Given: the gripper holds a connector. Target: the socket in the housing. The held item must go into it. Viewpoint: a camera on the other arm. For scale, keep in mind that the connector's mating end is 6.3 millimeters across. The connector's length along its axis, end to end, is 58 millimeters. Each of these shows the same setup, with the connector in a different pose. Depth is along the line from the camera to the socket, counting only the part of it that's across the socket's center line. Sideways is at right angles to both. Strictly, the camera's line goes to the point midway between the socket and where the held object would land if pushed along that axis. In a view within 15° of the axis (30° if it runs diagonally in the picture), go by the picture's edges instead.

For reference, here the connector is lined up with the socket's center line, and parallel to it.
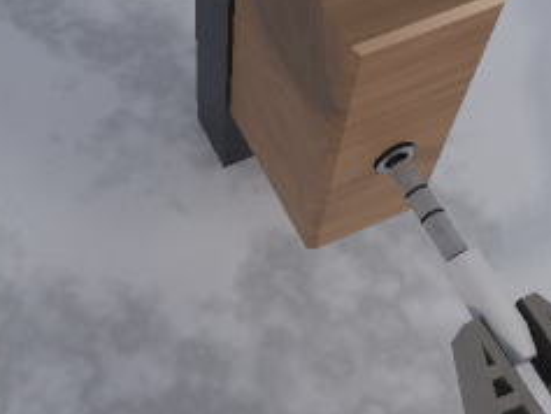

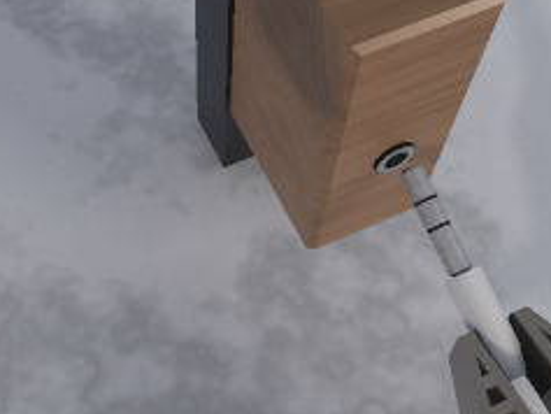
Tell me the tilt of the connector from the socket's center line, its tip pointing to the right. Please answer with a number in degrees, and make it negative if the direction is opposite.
6

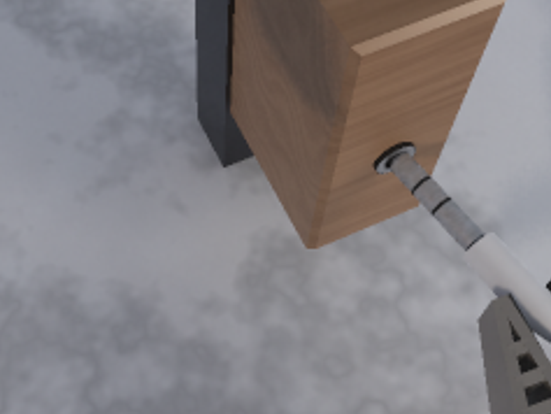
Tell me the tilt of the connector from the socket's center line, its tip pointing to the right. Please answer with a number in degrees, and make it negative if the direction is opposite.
-10

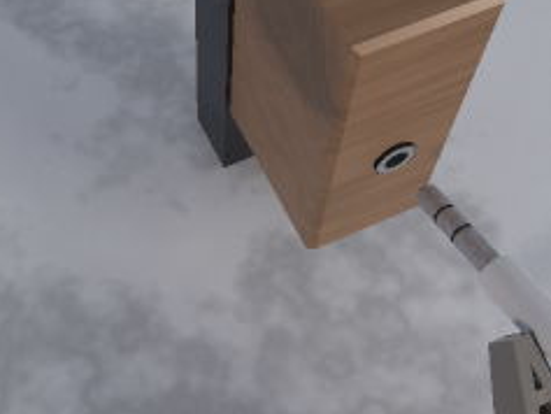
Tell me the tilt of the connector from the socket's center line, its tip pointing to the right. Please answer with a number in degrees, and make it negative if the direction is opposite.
-8

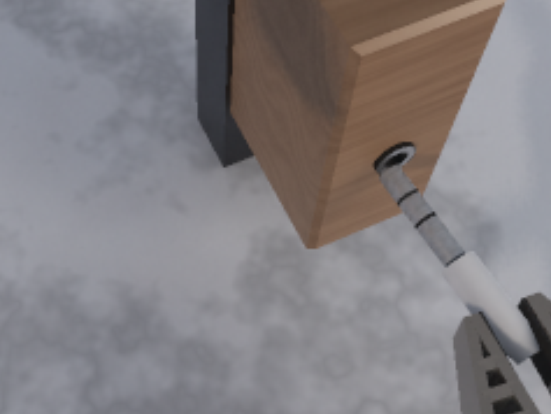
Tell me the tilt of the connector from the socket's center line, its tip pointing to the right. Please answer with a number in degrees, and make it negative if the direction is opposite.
-5

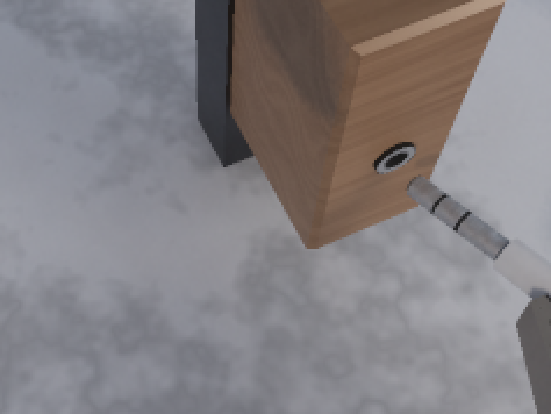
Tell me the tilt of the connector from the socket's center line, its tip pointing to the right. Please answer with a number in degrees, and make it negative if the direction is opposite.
-19
